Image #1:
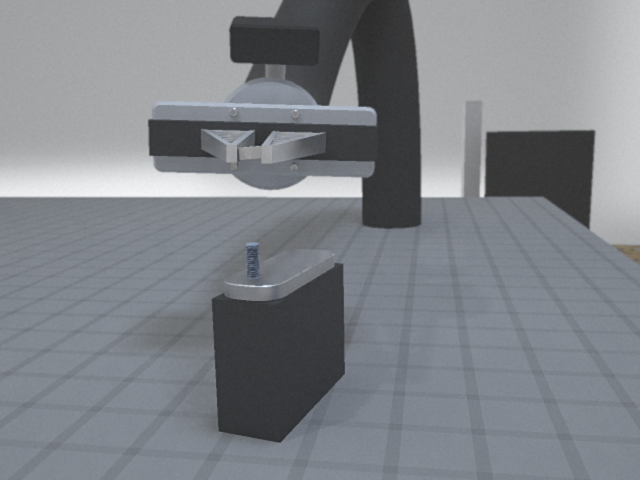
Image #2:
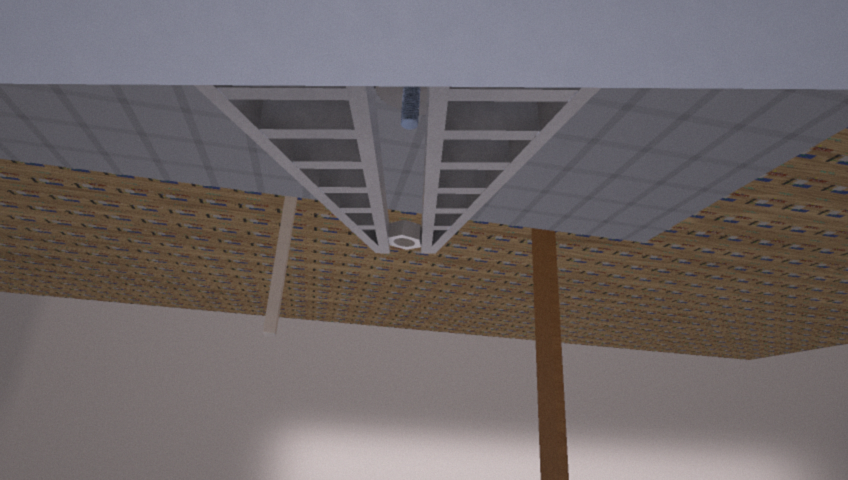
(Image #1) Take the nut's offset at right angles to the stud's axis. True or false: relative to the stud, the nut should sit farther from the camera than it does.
True
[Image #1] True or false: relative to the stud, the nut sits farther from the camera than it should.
False
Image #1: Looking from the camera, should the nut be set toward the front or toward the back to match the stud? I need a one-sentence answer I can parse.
It should be set toward the back.
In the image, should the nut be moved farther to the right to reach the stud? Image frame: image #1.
No
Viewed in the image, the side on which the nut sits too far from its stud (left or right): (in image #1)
Right
